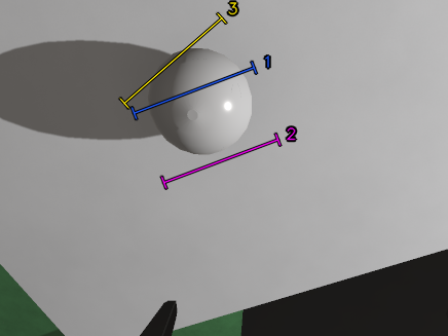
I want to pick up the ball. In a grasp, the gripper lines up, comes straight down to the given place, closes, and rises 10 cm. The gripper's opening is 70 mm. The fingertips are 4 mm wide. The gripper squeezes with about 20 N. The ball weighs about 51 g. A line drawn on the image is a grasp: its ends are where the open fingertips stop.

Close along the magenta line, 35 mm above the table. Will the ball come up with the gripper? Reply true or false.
false
